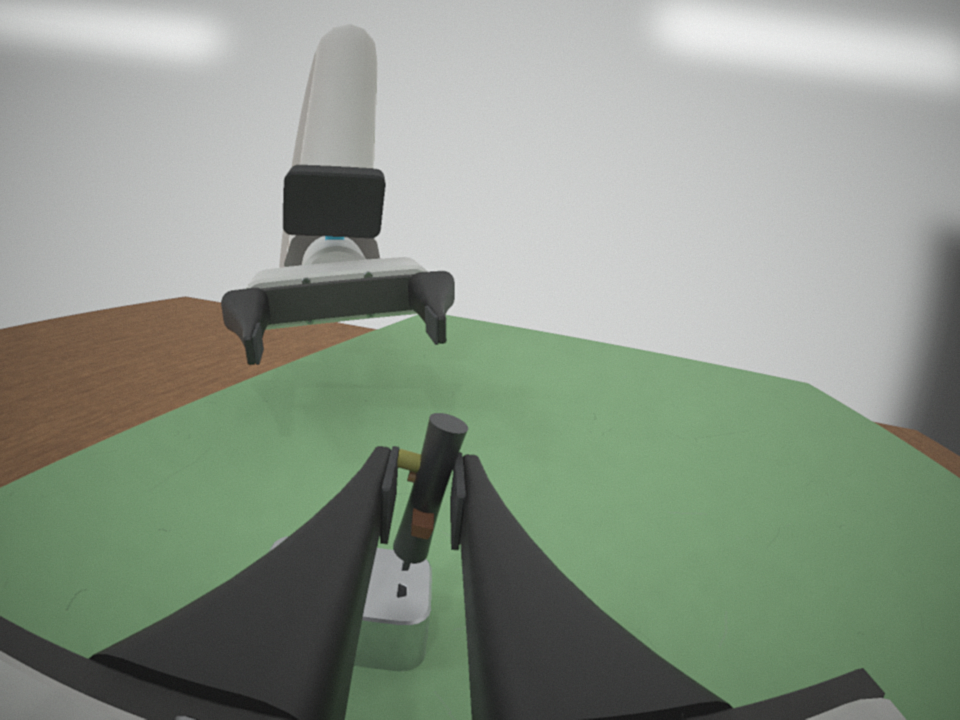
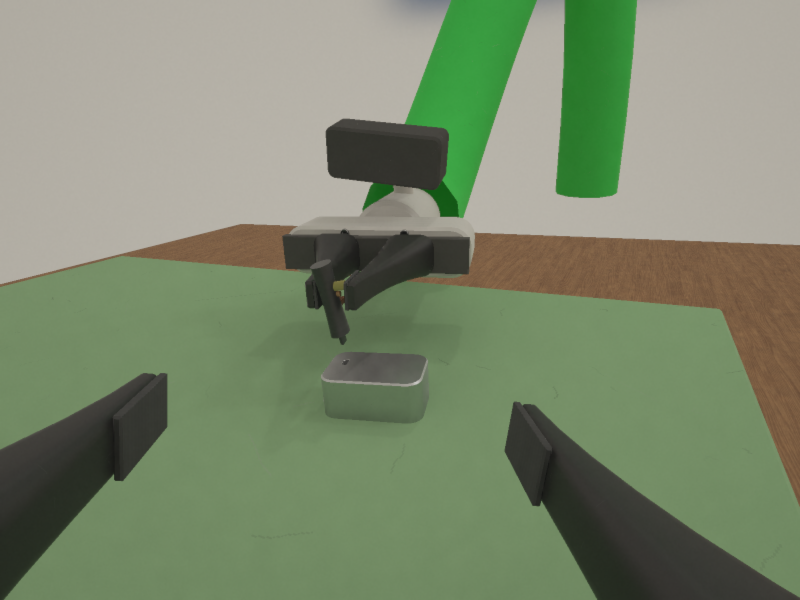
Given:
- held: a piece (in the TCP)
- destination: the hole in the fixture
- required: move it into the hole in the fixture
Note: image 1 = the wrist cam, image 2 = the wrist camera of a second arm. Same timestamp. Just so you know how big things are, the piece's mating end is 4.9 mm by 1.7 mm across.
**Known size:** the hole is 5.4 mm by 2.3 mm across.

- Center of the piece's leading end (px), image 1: x=405, y=566
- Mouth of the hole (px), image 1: x=402, y=590
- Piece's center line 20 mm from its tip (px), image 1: x=427, y=492
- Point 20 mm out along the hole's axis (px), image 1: x=408, y=523
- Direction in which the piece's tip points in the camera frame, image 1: [-0.29, 0.94, 0.16]
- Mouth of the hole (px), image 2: x=345, y=362
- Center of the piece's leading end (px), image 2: x=343, y=342
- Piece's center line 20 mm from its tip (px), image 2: x=331, y=300
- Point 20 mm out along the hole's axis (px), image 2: x=341, y=319
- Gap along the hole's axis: 8.8 mm
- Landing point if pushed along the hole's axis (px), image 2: x=345, y=360
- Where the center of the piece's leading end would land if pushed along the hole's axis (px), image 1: x=403, y=593
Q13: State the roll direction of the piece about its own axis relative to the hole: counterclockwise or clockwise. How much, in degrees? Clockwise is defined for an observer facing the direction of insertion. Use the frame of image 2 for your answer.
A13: 0.4° clockwise
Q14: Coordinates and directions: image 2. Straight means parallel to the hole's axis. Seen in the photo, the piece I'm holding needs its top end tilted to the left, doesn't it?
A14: No
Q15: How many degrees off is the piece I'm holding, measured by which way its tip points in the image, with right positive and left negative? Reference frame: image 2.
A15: 9.7°
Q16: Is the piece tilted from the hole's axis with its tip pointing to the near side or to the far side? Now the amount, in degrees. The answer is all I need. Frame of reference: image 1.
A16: 3.1° to the near side
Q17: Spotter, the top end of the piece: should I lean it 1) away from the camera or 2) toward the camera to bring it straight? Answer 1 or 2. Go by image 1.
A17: 2
